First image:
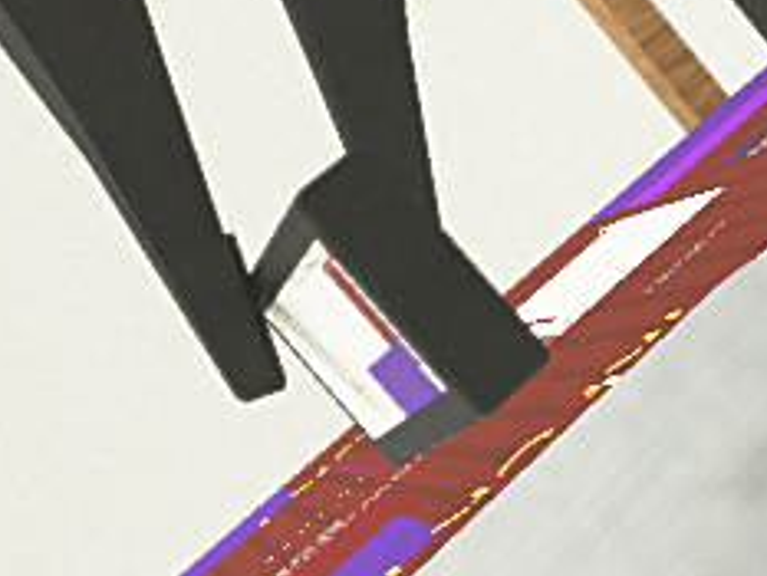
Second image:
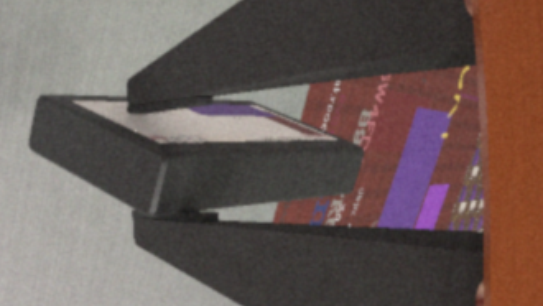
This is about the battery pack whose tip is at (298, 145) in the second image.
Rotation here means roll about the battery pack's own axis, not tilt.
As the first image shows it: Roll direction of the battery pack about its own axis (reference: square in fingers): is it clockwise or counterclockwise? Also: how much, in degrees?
22 degrees counterclockwise
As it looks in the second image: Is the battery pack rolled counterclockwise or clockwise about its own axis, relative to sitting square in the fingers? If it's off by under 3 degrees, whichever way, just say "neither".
Clockwise
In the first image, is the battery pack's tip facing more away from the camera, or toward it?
Toward
